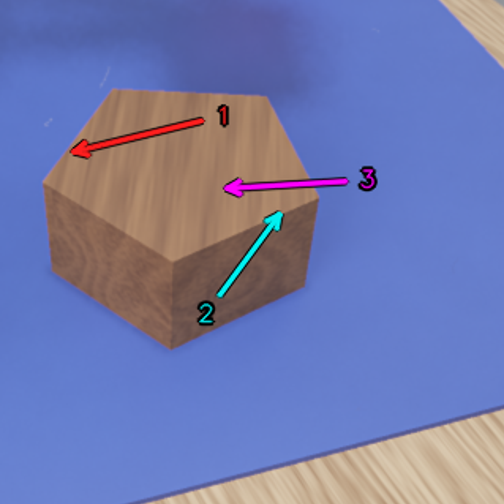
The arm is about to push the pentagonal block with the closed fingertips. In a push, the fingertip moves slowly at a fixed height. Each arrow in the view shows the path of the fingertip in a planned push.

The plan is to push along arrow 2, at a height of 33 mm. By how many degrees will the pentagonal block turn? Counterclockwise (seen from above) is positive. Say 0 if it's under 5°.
16

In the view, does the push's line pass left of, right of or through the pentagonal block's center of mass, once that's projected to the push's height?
Right of it

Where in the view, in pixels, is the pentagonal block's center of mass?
(181, 207)

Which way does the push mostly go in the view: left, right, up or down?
up

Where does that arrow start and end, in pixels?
From (219, 295) to (279, 214)
